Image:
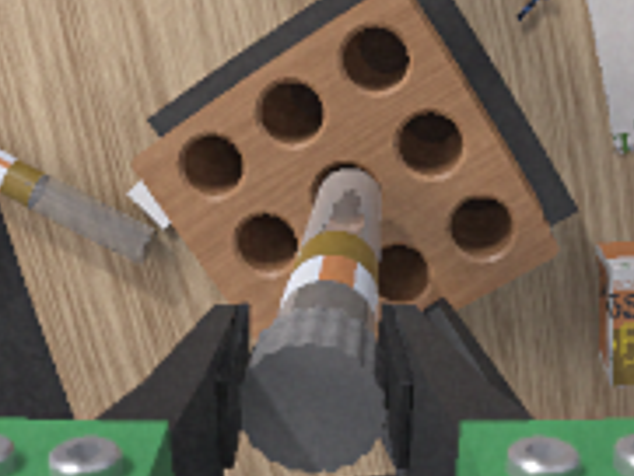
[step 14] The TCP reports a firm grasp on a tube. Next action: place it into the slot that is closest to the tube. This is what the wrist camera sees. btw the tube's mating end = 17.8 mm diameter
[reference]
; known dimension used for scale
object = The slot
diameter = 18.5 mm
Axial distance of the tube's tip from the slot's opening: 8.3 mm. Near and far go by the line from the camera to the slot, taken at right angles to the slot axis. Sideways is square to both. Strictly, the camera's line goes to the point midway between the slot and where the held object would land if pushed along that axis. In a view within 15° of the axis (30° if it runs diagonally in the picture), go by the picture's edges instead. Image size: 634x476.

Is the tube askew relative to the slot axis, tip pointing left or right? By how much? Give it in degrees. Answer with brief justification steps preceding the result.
Tip at (350, 198)
50 mm back along its center line: (339, 257)
If it were straight, that would be at (326, 256)
The difference has a component of 12.0 px right
At about 4.51 px/mm, that's 12.0 / 4.51 = 2.7 mm
Its back end leans asin(2.7 / 50) = 3° that way, so its tip points left
=> Left, 3°
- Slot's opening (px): (346, 196)
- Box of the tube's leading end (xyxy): [321, 171, 378, 225]
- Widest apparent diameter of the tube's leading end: 57 px
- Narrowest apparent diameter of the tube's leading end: 54 px
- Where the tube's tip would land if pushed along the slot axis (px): (353, 191)
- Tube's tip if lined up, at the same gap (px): (343, 203)
